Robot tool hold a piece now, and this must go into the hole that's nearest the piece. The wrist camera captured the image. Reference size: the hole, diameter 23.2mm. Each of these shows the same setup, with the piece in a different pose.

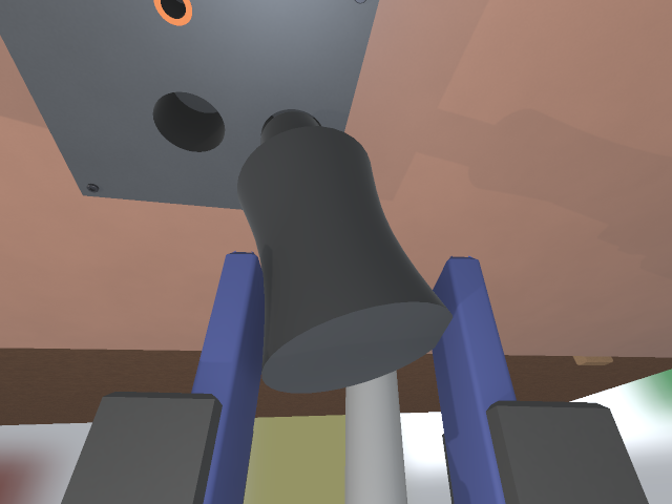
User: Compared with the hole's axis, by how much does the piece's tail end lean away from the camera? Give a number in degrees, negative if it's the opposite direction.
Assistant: -3
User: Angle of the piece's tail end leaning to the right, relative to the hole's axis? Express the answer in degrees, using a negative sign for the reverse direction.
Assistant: +10
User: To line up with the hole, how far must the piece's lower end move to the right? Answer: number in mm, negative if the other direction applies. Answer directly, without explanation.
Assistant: +1
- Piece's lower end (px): (291, 138)
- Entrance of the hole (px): (293, 138)

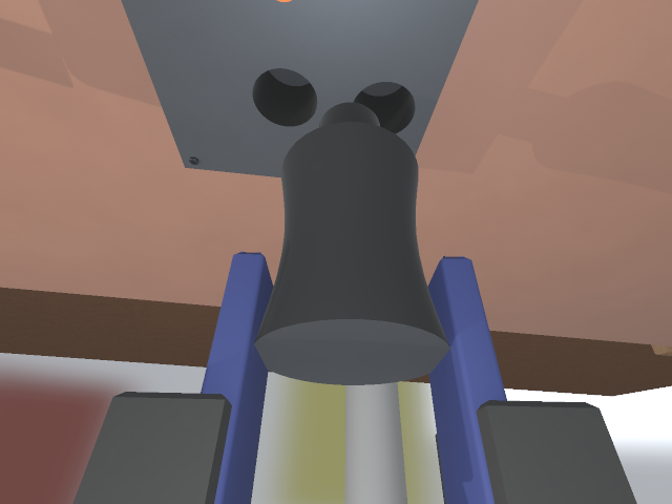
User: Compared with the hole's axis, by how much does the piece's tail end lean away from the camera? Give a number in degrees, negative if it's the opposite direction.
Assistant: -4
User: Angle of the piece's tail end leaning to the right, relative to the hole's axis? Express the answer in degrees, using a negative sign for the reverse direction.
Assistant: +2
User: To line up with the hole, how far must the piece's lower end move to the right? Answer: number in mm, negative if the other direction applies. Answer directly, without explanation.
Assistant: +12
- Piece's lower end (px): (349, 129)
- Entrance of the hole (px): (382, 111)
